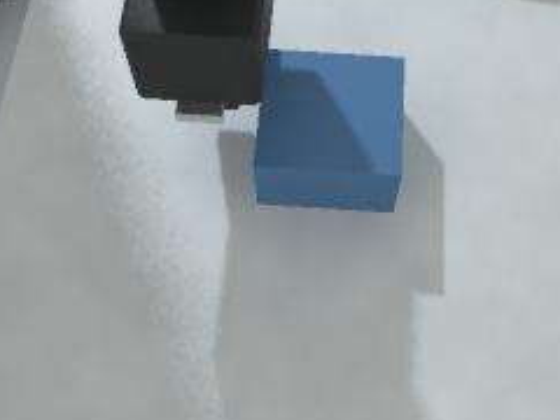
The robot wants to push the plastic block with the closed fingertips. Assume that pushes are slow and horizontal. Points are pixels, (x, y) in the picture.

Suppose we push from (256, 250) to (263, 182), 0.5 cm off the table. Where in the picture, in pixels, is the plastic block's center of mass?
(330, 131)

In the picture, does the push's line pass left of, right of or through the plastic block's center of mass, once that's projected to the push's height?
Left of it

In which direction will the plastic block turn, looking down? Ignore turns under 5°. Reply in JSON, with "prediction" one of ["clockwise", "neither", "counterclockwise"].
{"prediction": "clockwise"}
